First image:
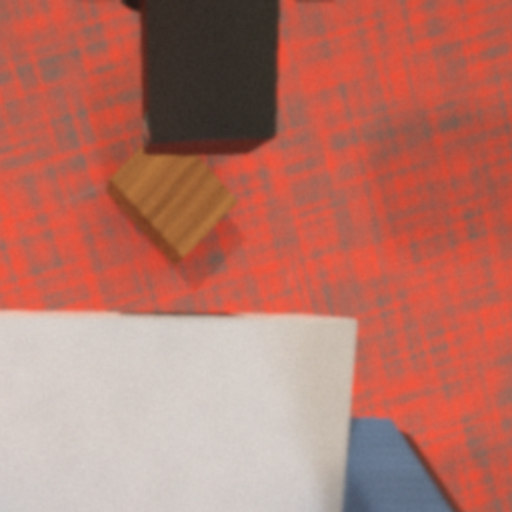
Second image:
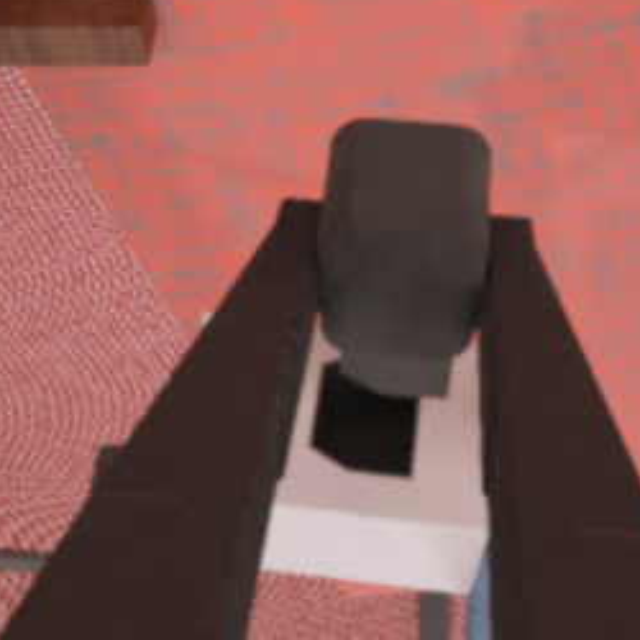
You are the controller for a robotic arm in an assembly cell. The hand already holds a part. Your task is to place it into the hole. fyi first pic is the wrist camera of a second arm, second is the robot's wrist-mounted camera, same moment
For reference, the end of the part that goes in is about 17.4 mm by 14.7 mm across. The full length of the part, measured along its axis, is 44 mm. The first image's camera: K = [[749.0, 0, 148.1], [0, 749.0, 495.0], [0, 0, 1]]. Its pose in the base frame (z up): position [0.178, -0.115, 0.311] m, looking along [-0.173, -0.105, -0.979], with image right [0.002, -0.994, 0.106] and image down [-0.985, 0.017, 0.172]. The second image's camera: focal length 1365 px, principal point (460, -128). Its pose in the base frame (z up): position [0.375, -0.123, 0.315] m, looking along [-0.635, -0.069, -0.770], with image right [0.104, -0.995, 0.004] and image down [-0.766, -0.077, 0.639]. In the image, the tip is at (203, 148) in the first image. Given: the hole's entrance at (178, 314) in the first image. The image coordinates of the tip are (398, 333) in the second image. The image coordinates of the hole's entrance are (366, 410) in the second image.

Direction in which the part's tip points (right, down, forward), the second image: [-0.06, 0.66, 0.74]
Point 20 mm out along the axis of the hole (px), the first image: (182, 149)
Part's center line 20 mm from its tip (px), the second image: (402, 268)
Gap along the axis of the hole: 0.021 m

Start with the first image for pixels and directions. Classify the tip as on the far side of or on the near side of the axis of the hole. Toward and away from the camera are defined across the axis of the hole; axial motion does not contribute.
Far side

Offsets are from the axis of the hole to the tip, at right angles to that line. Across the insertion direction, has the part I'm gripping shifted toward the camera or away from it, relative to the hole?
It has shifted away from the camera.
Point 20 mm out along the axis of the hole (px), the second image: (375, 347)

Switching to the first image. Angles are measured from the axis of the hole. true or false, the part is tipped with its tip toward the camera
false
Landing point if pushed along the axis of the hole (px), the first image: (199, 314)
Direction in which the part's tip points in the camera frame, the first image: [0.03, 0.95, 0.32]

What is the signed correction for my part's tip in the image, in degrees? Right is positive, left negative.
-2°
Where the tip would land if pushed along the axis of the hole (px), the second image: (388, 398)
